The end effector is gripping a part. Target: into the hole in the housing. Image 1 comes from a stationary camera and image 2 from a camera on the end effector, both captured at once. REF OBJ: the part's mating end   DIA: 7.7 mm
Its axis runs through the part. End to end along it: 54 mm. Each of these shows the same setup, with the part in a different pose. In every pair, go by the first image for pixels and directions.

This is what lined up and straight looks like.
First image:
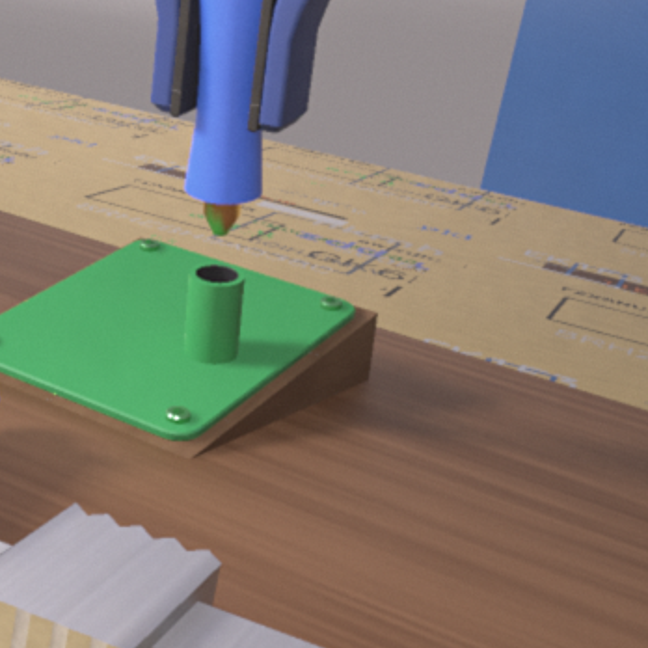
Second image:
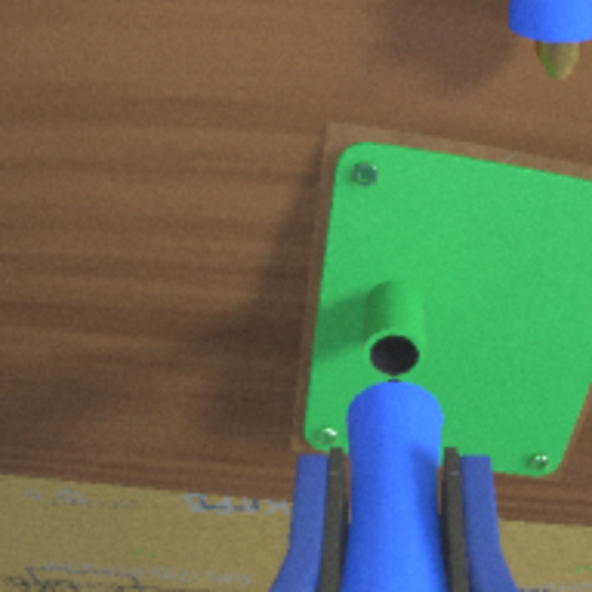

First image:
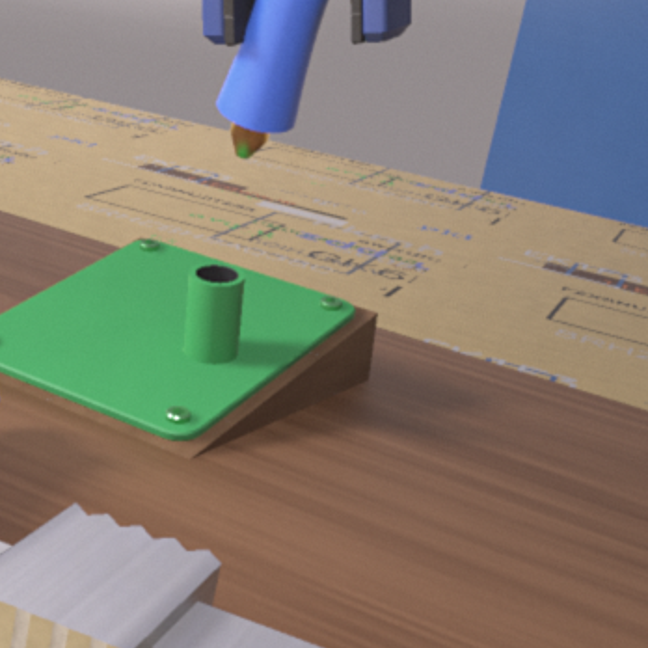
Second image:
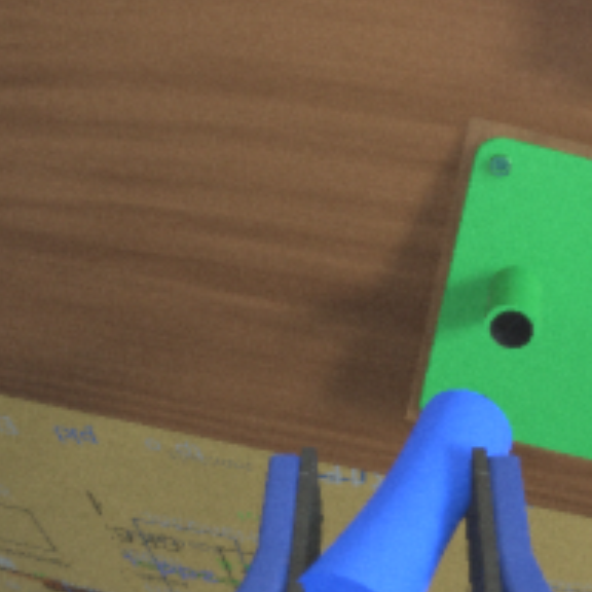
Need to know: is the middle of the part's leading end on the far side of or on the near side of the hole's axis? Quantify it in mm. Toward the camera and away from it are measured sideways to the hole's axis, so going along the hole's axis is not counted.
1.6 mm to the near side
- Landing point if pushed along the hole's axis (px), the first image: (232, 278)
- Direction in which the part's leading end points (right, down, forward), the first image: [-0.20, 0.79, 0.58]
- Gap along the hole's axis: 26.8 mm

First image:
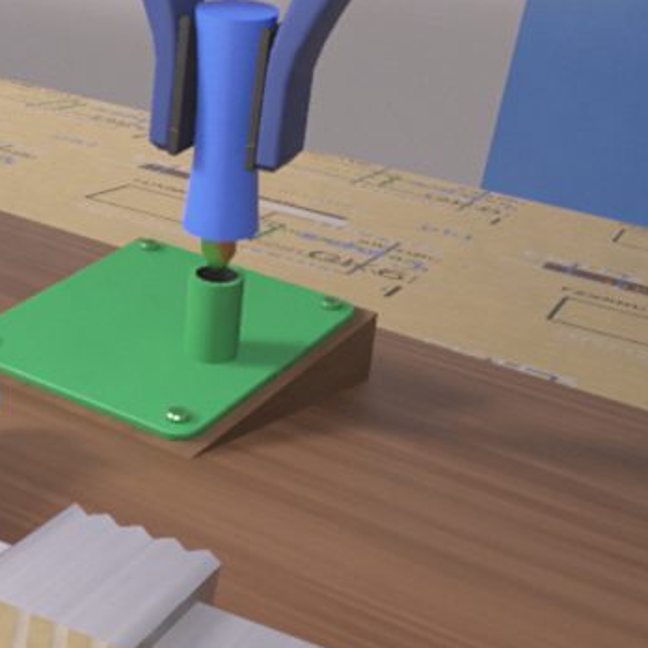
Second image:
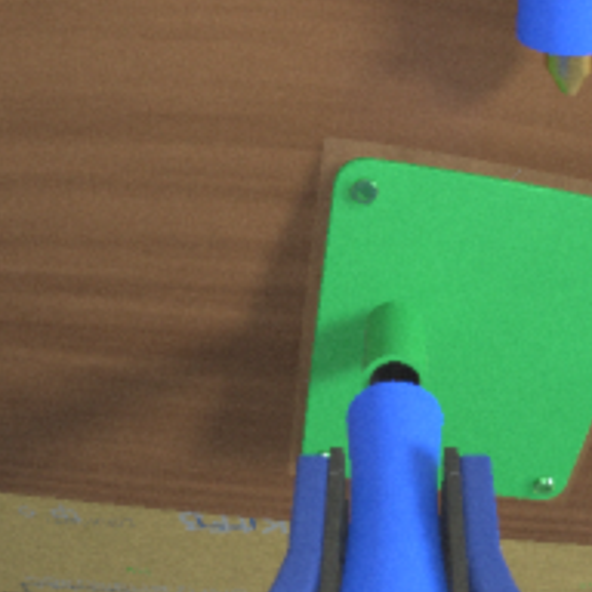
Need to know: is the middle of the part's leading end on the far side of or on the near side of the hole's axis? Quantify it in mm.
0.3 mm to the near side
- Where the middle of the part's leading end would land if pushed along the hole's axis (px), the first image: (216, 274)
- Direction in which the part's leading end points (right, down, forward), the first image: [-0.02, 0.89, 0.46]
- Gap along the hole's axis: 1.4 mm

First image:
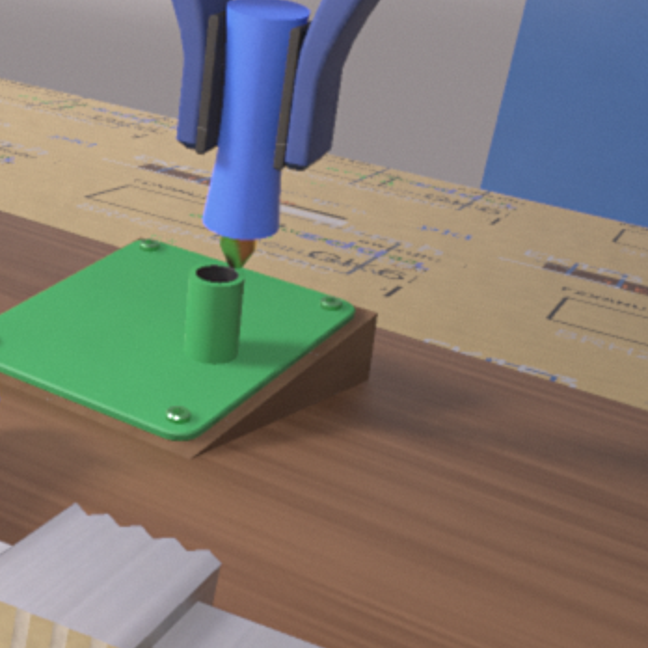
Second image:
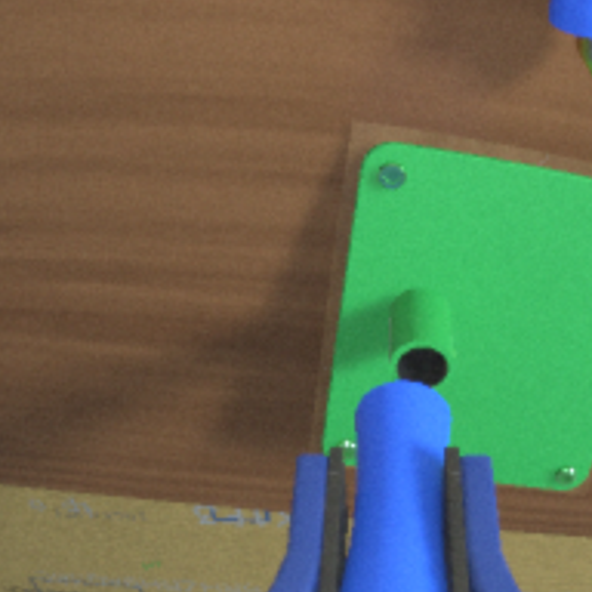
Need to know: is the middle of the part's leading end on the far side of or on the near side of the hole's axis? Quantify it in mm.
1.0 mm to the far side
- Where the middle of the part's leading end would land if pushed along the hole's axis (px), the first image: (234, 273)
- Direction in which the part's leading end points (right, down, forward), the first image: [-0.06, 0.88, 0.47]
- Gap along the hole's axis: 1.7 mm
